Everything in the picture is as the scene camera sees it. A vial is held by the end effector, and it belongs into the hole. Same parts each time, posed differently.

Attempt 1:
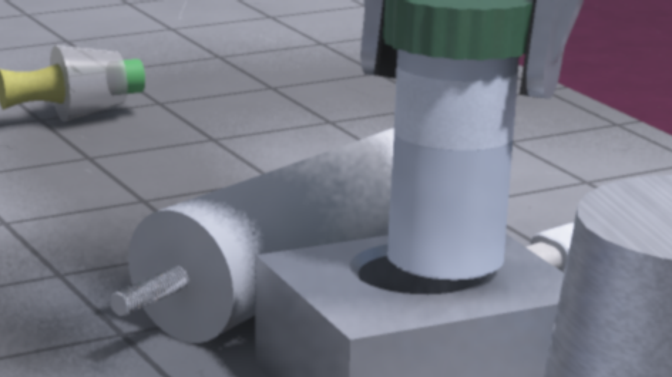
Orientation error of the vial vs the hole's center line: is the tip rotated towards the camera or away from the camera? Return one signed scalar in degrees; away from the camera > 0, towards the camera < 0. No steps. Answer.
-3
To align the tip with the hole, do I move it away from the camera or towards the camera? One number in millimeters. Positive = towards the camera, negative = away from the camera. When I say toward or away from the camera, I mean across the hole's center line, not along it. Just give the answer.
-2
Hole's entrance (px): (419, 267)
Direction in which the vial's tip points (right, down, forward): [-0.04, 0.92, 0.39]

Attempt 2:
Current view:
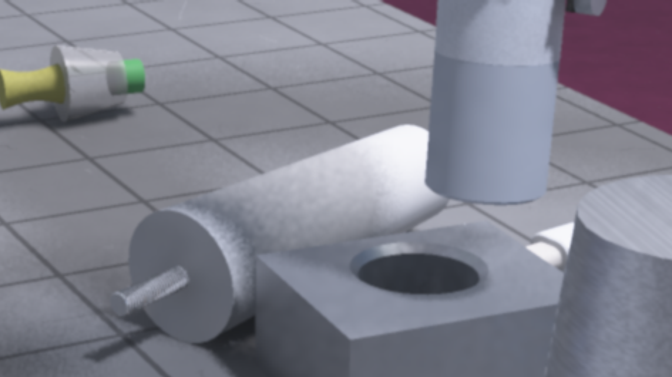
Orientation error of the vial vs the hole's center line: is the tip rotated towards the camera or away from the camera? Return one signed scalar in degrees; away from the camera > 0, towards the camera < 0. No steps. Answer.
-6
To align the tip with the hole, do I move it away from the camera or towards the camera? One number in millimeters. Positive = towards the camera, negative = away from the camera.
-13
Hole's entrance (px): (419, 267)
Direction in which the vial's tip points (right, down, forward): [-0.06, 0.94, 0.34]

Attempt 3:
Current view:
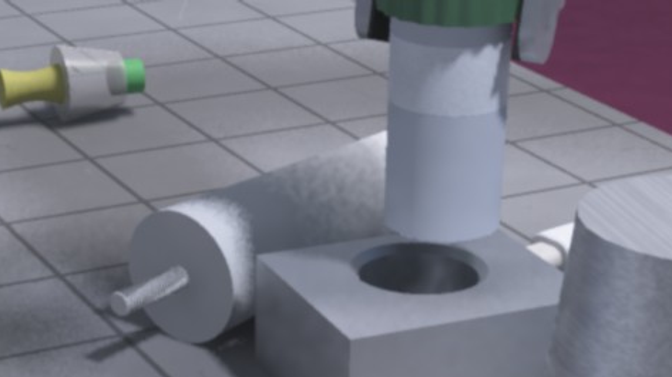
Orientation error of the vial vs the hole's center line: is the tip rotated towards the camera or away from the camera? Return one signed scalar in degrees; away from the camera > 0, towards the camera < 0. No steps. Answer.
1
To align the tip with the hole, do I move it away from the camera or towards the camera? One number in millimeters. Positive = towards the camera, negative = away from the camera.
3
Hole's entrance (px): (419, 267)
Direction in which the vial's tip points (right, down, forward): [-0.02, 0.90, 0.44]

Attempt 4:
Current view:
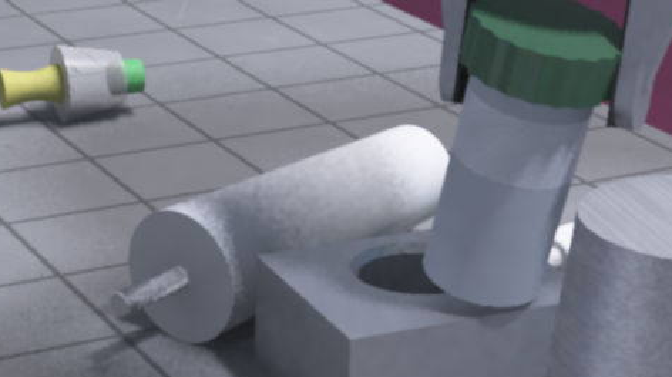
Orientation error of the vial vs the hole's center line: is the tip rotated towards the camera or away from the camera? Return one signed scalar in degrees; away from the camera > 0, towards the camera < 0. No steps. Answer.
8
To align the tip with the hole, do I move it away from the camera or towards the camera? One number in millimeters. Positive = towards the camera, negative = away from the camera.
-15
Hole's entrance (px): (419, 267)
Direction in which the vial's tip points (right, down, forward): [-0.19, 0.81, 0.55]

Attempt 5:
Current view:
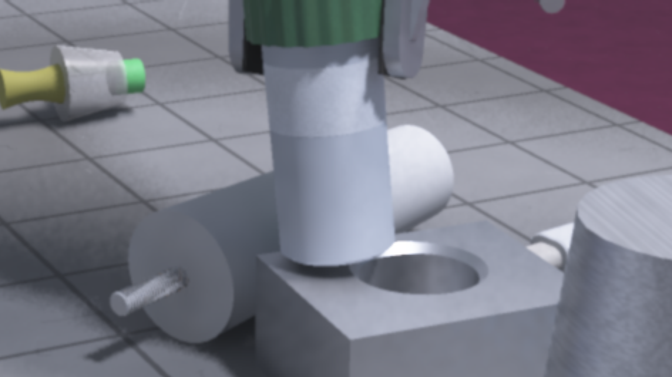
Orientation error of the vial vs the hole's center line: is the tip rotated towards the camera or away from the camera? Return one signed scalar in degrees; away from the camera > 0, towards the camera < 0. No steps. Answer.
-4
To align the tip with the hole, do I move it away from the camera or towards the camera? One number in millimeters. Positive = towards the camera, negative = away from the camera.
3
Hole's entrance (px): (419, 267)
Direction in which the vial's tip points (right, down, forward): [0.08, 0.93, 0.36]

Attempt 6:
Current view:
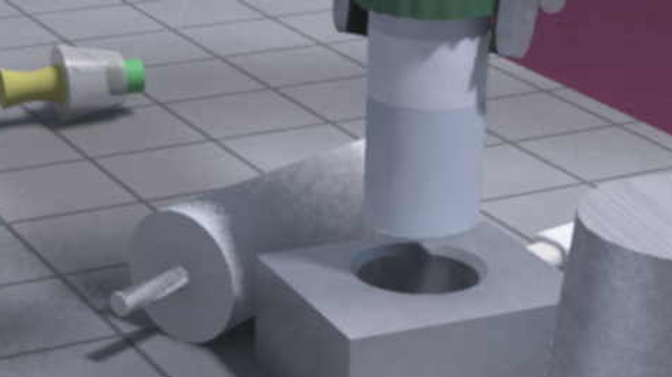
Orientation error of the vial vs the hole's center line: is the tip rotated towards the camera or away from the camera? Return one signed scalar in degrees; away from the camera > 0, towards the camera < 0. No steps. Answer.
0
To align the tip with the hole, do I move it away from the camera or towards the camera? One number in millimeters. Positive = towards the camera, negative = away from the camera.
0
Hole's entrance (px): (419, 267)
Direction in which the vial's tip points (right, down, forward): [-0.02, 0.90, 0.43]

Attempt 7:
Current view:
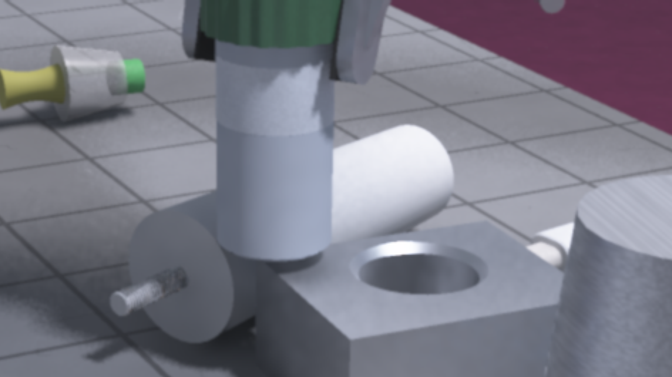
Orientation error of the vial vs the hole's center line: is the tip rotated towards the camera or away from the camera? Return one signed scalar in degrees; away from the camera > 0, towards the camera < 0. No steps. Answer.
0
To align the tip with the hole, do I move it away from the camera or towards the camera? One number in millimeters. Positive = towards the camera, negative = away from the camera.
5
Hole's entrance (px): (419, 267)
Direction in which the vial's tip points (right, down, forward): [-0.02, 0.90, 0.43]

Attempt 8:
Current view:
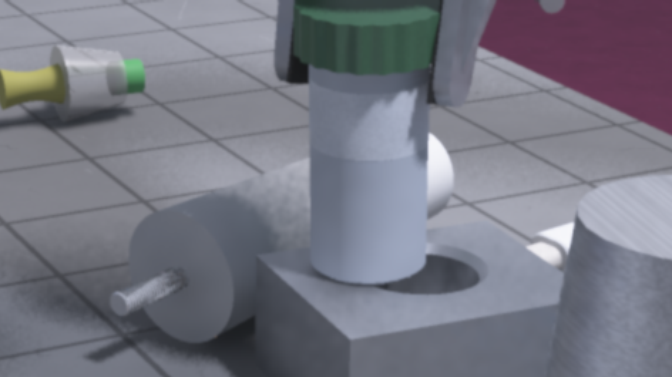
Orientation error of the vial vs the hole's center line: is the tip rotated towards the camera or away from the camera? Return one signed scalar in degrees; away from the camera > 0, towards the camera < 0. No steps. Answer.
2
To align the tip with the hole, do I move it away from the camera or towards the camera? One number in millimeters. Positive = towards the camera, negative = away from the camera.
0
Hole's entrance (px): (419, 267)
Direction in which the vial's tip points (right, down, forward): [0.00, 0.88, 0.47]
